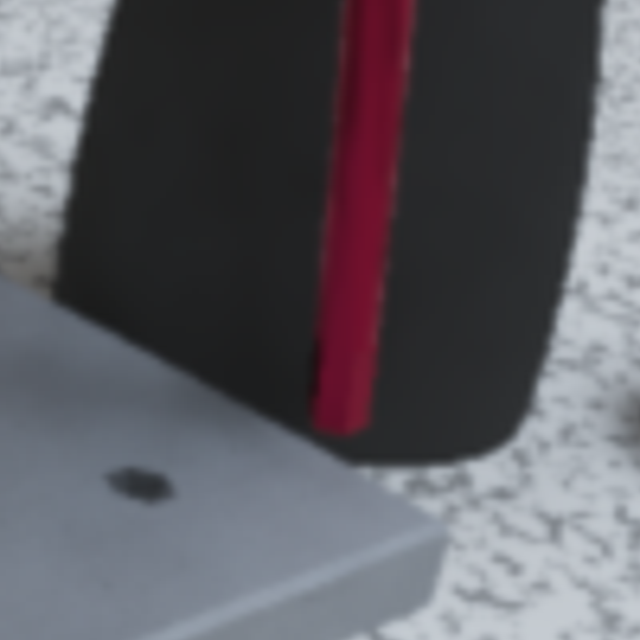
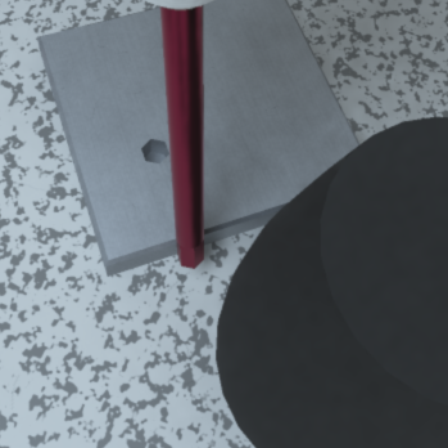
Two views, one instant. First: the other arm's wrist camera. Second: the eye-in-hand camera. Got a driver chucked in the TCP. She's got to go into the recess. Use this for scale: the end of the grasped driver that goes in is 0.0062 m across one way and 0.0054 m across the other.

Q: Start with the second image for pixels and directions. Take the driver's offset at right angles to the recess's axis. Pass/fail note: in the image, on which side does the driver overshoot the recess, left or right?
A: Right
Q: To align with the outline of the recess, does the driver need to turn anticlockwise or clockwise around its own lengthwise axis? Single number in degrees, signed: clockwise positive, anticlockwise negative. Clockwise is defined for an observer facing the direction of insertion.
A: -3
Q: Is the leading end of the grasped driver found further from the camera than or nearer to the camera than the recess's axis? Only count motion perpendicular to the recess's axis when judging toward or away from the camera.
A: nearer
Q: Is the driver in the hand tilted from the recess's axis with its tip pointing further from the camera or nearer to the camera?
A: nearer
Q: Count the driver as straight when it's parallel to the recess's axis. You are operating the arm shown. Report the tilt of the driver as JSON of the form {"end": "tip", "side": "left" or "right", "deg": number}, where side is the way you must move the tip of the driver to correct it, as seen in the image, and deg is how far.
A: {"end": "tip", "side": "left", "deg": 5}
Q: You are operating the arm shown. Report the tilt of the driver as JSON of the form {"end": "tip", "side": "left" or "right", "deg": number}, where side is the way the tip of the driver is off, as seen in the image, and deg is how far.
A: {"end": "tip", "side": "right", "deg": 5}
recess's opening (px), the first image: [140, 484]
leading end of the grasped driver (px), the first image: [335, 421]
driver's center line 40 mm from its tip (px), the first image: [374, 49]
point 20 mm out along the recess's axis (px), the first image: [181, 281]
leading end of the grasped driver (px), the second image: [190, 257]
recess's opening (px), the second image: [155, 151]
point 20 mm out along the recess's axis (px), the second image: [156, 111]
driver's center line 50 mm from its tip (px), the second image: [185, 117]
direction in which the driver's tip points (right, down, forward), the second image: [0.01, 0.63, 0.78]
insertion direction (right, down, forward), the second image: [-0.06, 0.48, 0.88]
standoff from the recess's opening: 0.7 mm
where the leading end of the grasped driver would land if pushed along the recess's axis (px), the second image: [190, 258]
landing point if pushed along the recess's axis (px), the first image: [334, 427]
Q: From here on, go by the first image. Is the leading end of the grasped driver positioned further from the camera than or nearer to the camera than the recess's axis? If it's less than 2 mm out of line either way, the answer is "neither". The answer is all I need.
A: further
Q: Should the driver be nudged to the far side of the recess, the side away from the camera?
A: No
